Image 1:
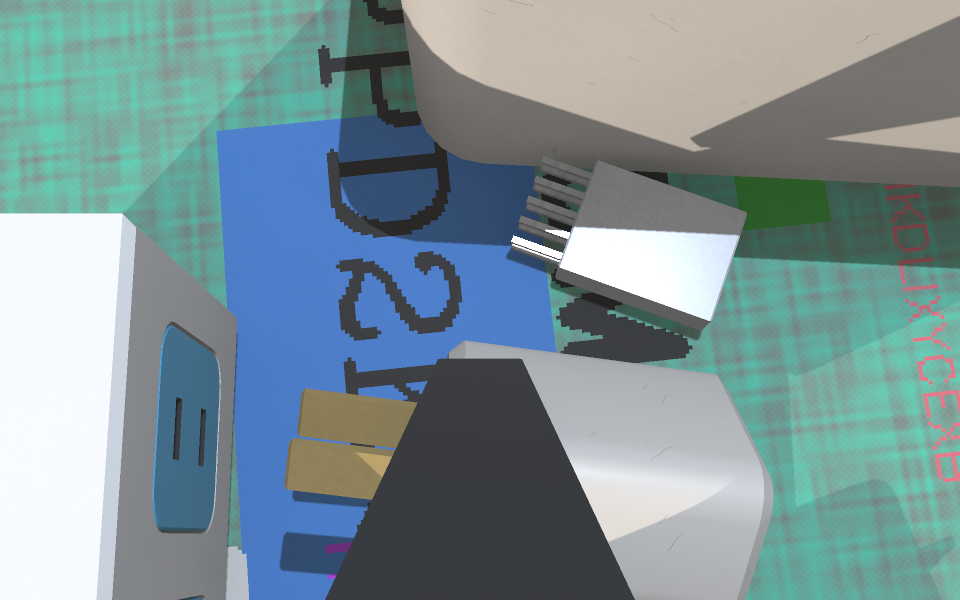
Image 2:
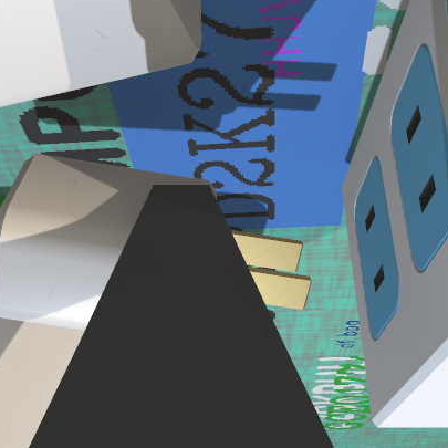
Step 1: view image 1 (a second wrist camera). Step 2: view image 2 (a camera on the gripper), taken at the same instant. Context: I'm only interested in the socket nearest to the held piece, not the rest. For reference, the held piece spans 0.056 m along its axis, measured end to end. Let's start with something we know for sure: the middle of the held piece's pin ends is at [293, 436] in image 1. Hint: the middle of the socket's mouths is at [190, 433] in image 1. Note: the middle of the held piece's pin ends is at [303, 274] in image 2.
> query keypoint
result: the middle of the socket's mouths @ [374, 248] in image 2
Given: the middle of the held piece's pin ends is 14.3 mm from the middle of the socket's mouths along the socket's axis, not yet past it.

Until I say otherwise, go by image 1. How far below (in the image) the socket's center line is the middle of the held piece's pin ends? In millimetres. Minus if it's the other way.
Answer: 0
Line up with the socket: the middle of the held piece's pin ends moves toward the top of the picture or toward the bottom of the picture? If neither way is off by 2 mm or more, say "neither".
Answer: neither
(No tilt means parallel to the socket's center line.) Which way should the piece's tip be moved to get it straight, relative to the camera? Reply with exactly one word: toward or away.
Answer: away
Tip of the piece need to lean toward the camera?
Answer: No
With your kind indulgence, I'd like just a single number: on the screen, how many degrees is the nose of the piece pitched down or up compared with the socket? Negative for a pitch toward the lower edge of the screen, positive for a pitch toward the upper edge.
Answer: +7°
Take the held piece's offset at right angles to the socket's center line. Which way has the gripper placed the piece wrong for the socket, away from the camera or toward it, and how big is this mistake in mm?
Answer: Toward the camera, 6 mm.
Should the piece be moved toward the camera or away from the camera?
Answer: away from the camera
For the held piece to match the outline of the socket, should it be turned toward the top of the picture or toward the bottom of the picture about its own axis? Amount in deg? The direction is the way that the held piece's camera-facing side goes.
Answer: 35° up
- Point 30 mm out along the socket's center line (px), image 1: [422, 433]
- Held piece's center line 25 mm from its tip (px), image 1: [491, 461]
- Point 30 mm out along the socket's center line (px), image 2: [219, 248]
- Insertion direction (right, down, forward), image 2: [1.00, 0.00, 0.00]
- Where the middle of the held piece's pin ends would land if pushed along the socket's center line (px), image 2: [379, 274]
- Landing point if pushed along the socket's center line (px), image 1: [178, 436]
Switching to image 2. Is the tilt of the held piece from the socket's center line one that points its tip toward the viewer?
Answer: No
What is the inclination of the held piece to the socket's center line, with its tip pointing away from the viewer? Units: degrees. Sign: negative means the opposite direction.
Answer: 3
